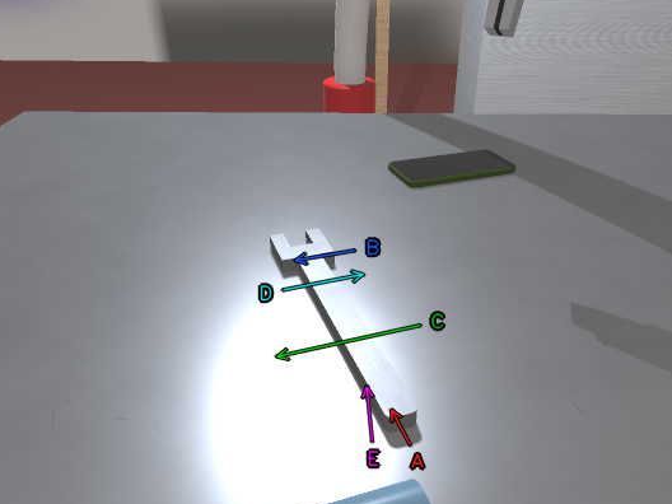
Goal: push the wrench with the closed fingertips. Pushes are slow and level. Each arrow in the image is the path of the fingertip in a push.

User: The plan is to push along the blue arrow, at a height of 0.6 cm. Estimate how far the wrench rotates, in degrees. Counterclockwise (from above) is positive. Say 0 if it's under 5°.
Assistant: 17
